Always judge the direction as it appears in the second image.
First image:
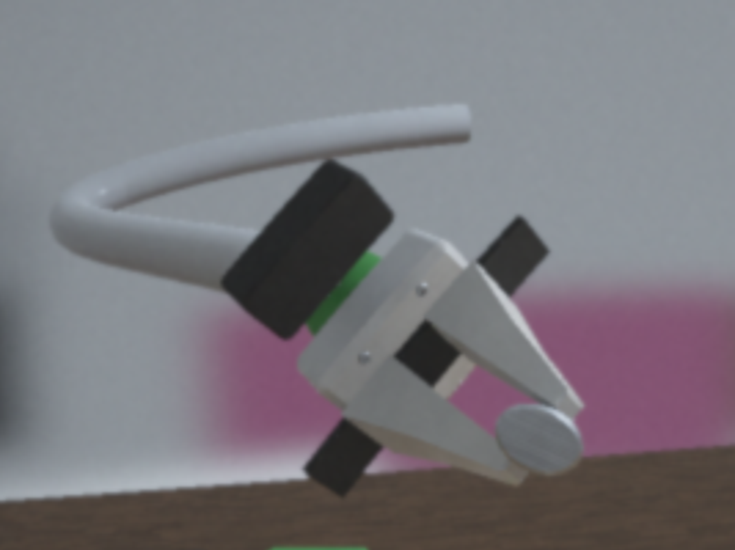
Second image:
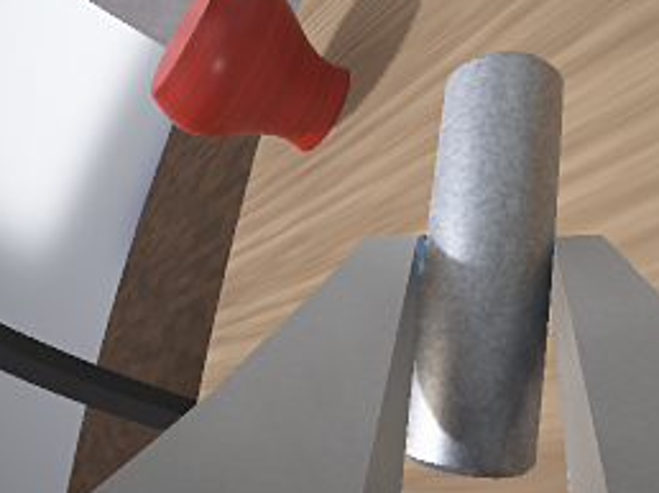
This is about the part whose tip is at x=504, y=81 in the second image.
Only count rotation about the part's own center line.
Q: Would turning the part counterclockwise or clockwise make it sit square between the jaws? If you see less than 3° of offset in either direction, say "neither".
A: counterclockwise
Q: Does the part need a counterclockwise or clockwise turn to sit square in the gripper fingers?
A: counterclockwise
